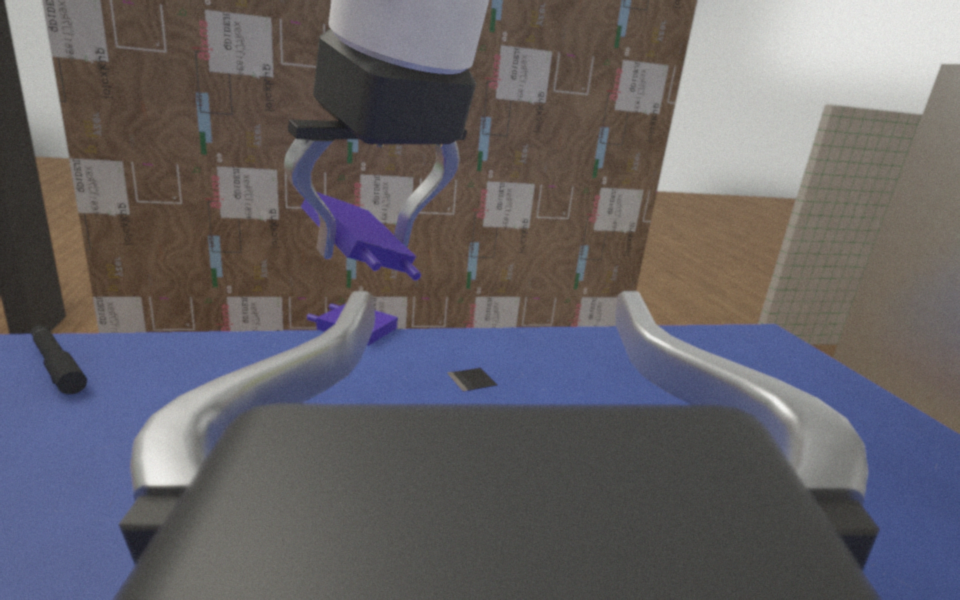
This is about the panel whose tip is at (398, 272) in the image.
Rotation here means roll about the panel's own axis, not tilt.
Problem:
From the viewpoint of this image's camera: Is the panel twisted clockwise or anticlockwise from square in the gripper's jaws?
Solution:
Clockwise
